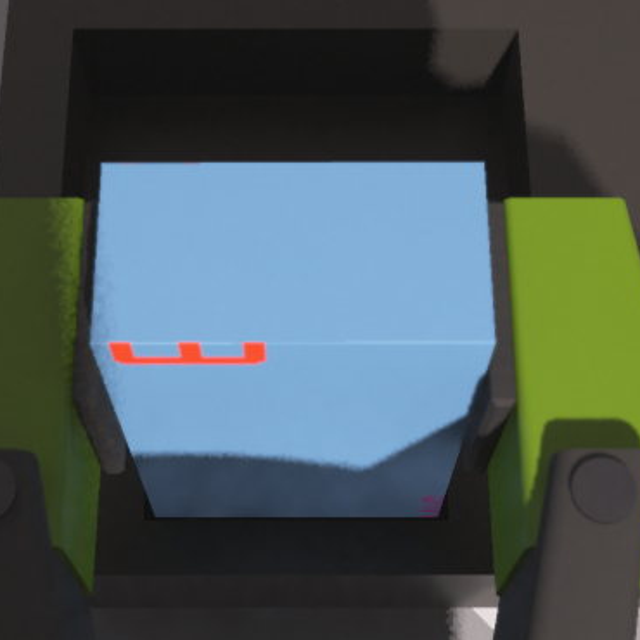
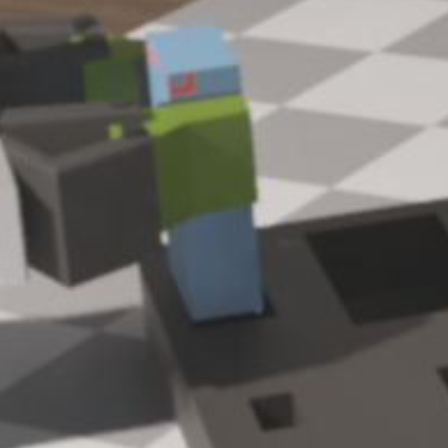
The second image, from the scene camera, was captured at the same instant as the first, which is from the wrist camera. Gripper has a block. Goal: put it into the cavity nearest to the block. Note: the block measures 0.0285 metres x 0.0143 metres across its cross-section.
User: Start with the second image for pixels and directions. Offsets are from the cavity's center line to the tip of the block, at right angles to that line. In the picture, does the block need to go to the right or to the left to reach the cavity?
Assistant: It needs to go to the right.
